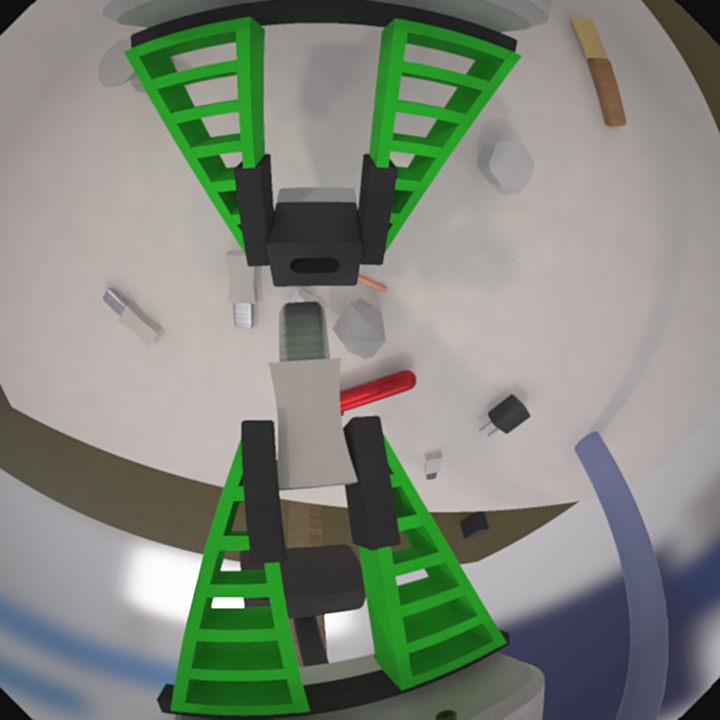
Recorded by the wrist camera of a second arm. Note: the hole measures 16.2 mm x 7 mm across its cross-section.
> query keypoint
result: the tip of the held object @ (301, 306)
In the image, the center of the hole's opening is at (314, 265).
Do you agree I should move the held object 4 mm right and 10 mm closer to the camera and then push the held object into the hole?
Not yet. Tilt the held object's tail end 4 degrees left, pivoting on its tip. Then make that move, and slide it straight in.
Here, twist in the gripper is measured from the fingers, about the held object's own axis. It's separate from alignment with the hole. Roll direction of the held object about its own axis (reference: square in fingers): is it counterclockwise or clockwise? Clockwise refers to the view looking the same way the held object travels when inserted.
counterclockwise
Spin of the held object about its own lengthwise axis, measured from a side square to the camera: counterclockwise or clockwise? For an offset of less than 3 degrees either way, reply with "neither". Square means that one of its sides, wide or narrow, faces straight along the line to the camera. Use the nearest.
neither
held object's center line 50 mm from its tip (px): (313, 463)
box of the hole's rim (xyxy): [289, 257, 339, 273]
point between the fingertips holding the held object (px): (309, 427)
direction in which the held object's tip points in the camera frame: [-0.14, -0.89, 0.44]
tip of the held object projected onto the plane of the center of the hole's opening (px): (302, 285)
